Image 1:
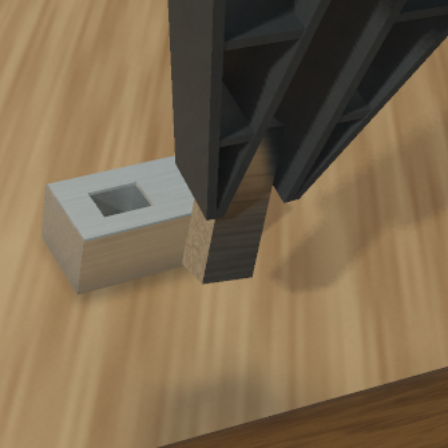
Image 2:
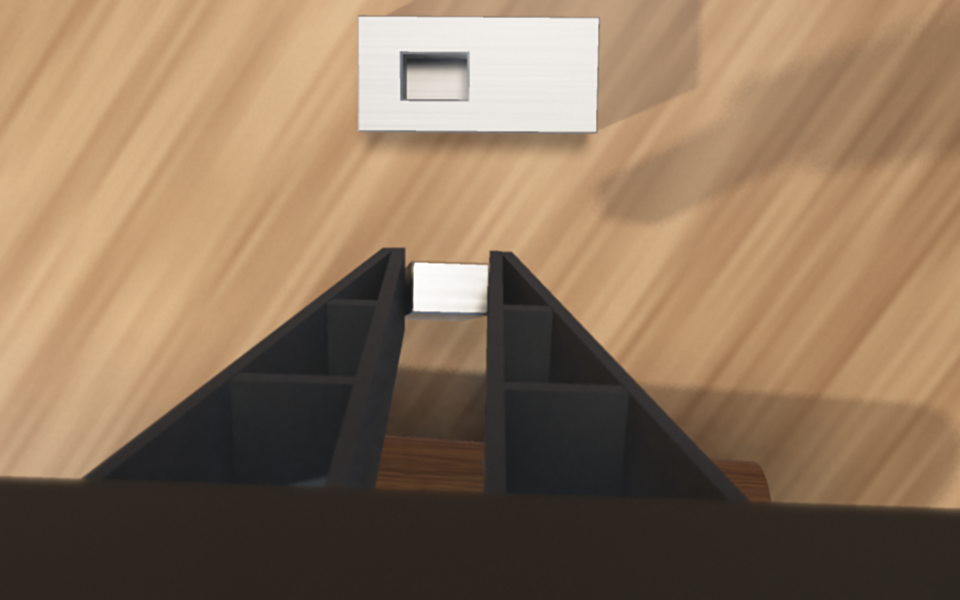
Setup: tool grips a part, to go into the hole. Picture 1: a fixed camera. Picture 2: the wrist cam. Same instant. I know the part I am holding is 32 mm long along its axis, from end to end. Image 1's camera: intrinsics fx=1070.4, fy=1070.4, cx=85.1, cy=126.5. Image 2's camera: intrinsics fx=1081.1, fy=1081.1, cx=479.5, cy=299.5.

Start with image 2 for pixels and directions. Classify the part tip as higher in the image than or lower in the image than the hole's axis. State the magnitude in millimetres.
Lower, 37.9 mm
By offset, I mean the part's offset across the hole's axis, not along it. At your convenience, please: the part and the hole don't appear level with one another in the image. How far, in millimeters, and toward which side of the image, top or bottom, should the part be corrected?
Toward the top, 37.9 mm
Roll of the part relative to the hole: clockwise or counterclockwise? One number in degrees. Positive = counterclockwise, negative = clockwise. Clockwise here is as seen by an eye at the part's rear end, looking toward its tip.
-1.4
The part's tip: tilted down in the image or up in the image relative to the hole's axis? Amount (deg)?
Down, 10.8 degrees
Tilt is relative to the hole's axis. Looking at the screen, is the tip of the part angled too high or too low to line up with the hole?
Too low
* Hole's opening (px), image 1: [120, 199]
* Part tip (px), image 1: [216, 272]
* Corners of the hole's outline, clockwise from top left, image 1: [89, 193], [135, 183], [151, 204], [105, 215]
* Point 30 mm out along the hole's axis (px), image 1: [136, 86]
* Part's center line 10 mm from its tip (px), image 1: [226, 225]
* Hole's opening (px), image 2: [434, 76]
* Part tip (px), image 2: [430, 298]
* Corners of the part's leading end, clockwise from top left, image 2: [398, 275], [463, 277], [462, 321], [397, 319]
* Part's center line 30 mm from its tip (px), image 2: [449, 288]
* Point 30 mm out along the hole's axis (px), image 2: [425, 64]
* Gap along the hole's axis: 11.8 mm
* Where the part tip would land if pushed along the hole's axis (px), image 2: [434, 289]
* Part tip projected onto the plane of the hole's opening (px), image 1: [207, 316]
